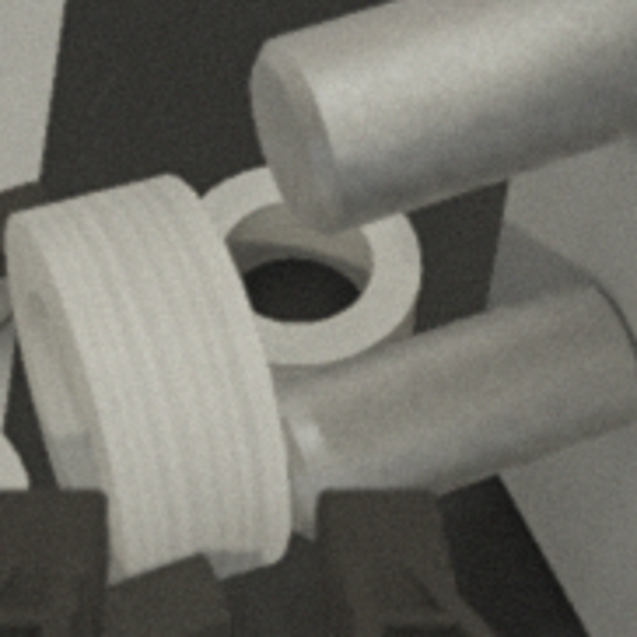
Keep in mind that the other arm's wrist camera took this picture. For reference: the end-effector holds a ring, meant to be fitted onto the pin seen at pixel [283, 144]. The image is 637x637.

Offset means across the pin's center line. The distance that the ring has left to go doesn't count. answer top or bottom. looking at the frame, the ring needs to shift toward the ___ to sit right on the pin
top
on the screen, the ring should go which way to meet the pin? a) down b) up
b
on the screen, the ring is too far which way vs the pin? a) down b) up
a
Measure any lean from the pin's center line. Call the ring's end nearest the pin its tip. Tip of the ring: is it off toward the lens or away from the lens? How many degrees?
Away from the lens, 2°
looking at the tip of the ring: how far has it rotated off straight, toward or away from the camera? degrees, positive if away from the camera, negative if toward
+2°
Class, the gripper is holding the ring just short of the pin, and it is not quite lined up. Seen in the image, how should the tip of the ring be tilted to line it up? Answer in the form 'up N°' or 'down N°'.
up 3°
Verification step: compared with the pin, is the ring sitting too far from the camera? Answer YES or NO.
YES
